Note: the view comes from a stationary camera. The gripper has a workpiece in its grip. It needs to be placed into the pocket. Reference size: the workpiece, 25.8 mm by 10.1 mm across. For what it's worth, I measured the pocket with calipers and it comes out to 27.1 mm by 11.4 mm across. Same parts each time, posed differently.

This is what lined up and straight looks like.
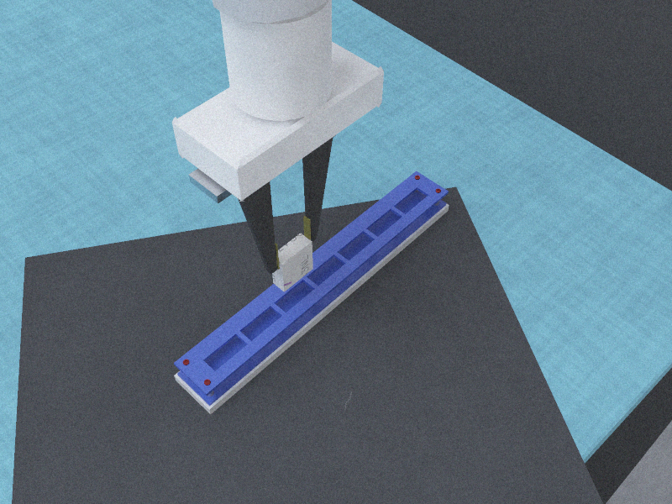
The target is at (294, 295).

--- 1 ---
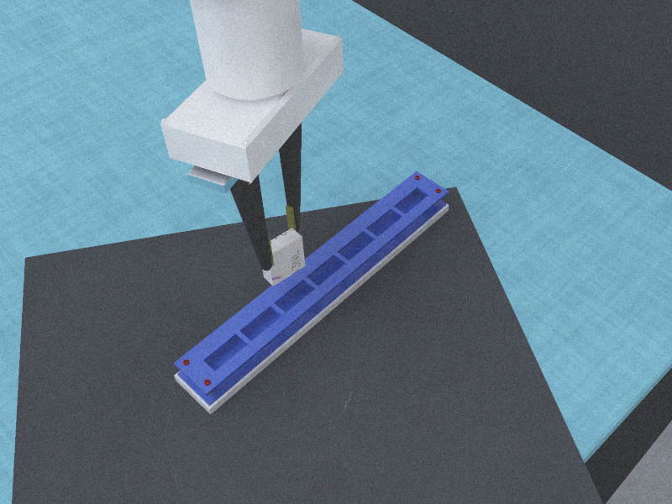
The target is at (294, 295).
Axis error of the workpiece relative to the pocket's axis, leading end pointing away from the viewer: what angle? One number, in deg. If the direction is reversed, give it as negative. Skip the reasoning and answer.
-4
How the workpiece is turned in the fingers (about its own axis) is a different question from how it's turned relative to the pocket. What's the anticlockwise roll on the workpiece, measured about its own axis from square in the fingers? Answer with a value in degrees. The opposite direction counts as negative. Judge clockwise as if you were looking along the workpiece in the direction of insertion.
-24
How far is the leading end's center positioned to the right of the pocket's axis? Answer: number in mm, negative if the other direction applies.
-5
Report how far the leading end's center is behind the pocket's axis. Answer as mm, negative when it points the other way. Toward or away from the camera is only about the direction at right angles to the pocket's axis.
2
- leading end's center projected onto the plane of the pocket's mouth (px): (286, 293)

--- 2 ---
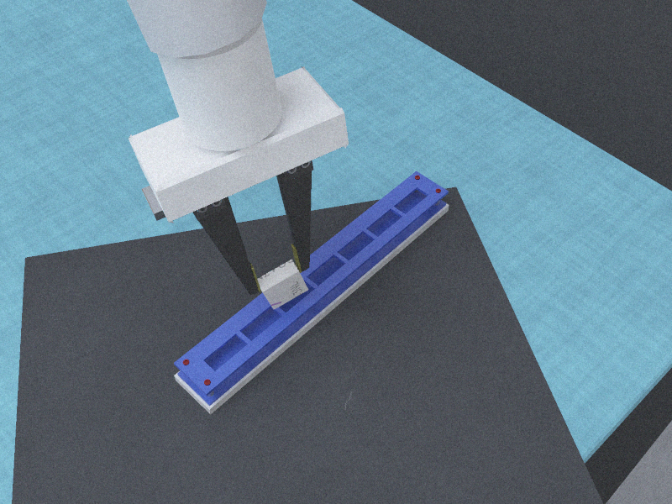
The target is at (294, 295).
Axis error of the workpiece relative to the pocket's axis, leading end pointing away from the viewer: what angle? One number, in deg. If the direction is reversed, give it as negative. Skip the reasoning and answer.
10
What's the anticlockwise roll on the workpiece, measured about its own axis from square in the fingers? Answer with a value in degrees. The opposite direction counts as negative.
0
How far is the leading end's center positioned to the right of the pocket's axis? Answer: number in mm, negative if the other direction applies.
-4
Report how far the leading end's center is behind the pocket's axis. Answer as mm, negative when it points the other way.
-6
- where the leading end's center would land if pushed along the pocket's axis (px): (288, 303)

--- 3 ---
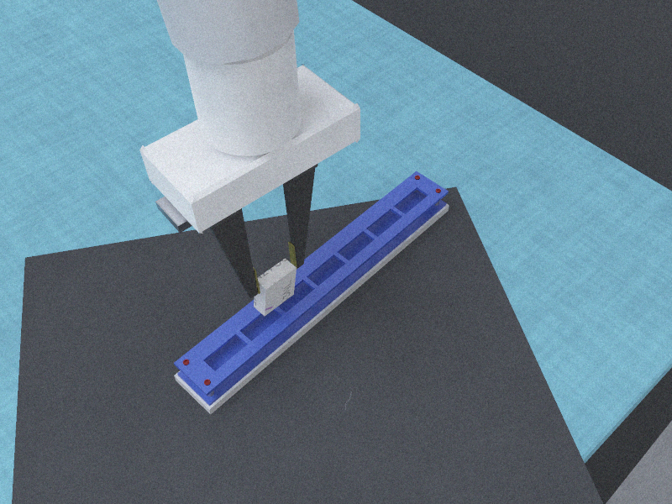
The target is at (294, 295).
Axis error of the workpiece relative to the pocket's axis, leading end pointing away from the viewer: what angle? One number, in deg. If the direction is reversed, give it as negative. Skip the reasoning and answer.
-1
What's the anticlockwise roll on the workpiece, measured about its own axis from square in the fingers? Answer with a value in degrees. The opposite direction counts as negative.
7
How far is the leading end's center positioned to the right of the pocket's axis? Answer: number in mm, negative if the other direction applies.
-14
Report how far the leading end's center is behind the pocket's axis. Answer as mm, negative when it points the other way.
-11
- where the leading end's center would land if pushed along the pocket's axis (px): (275, 311)

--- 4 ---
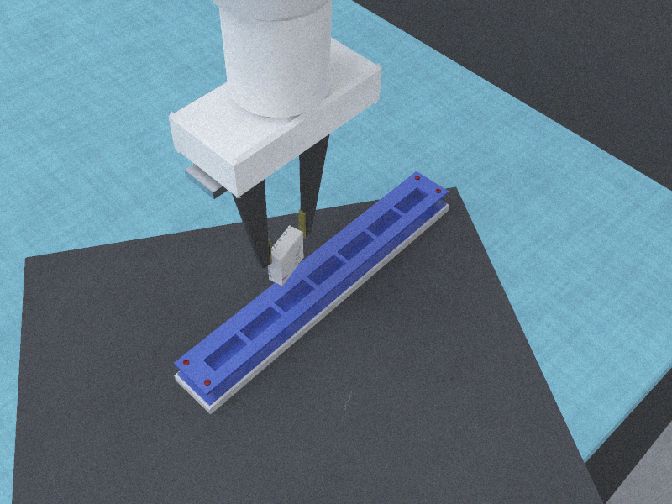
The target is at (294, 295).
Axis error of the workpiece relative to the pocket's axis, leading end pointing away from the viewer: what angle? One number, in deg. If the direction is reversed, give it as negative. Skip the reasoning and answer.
3
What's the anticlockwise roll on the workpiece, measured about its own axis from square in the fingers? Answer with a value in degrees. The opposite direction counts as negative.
14
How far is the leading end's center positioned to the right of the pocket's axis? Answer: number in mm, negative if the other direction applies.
-4
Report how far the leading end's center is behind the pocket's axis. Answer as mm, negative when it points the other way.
4
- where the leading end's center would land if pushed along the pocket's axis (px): (288, 290)

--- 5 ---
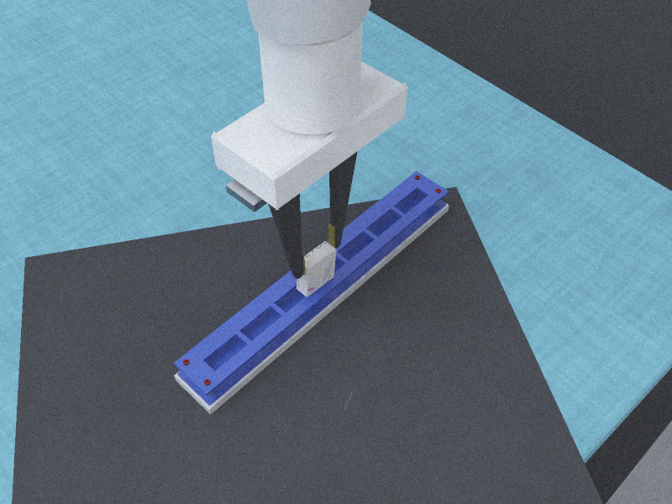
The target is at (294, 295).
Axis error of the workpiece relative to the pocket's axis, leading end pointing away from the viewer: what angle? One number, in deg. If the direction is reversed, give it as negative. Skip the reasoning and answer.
-4
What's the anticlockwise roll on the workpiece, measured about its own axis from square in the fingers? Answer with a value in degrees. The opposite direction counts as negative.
0
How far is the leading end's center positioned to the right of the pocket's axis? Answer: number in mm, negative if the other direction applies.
14
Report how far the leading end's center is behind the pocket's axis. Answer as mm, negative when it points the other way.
8
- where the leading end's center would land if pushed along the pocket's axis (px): (315, 284)

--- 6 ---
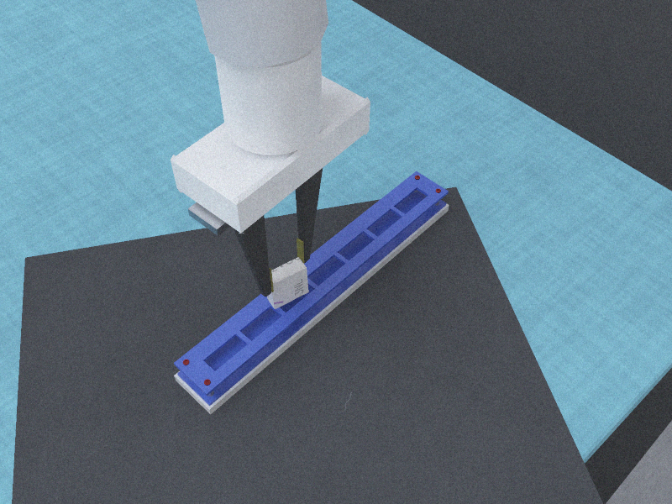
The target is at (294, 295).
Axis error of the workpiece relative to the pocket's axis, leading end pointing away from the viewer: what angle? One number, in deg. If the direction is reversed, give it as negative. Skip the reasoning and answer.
1
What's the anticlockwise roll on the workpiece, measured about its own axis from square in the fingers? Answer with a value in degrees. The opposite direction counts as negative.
-18
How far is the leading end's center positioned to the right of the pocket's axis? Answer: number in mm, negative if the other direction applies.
-4
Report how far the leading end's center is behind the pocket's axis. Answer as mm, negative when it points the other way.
0
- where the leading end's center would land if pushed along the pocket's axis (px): (288, 296)

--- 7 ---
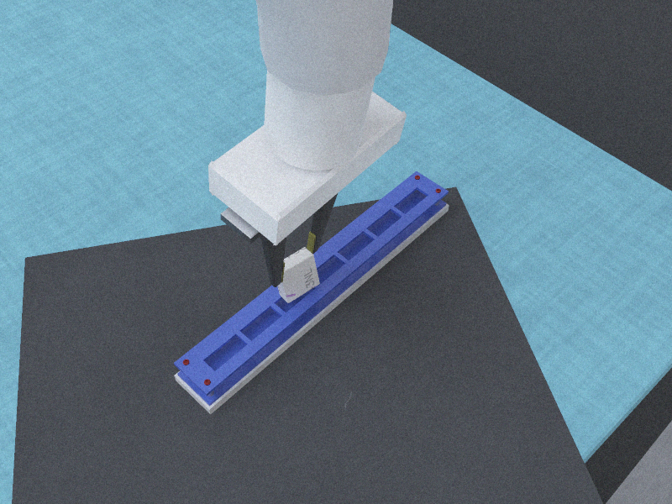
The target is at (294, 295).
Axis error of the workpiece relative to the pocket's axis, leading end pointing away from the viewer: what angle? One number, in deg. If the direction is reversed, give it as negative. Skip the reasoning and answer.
-7
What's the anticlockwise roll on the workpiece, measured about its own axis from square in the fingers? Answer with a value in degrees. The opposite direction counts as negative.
-13
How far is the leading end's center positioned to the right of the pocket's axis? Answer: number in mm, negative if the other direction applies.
4
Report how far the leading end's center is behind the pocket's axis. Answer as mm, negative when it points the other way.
3
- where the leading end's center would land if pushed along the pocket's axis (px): (300, 291)
